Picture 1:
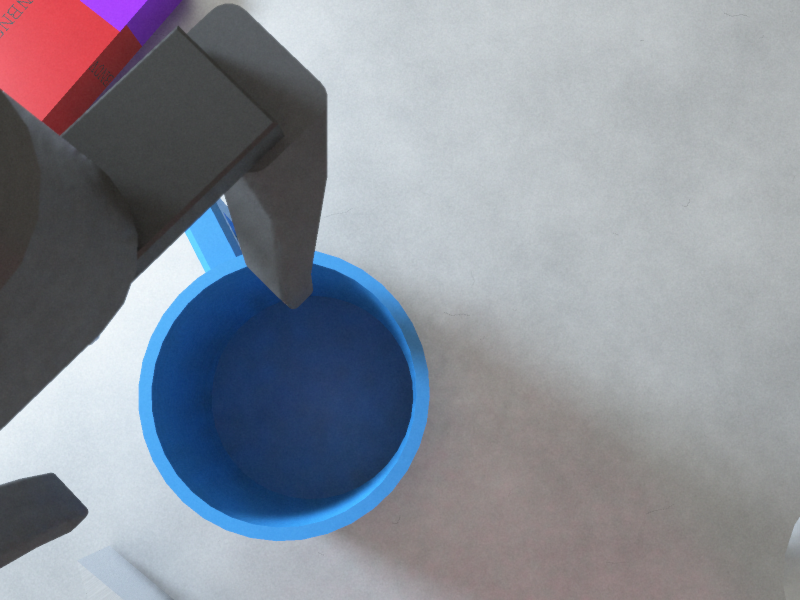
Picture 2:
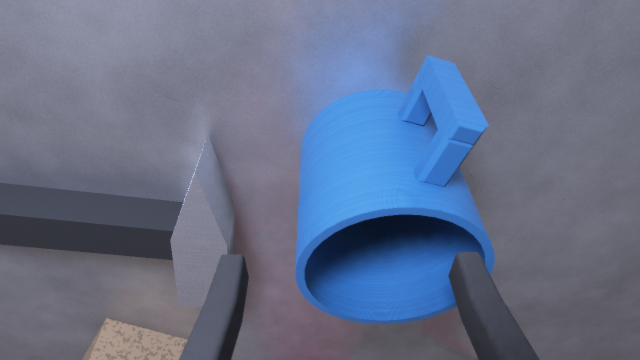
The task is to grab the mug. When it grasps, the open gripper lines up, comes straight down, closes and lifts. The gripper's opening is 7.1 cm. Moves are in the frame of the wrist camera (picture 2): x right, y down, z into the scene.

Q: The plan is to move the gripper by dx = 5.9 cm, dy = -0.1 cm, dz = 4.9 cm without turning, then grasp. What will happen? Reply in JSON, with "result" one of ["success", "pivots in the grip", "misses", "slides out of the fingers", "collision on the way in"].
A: {"result": "success"}

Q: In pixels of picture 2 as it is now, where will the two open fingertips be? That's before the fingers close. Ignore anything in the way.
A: (391, 242) and (543, 241)
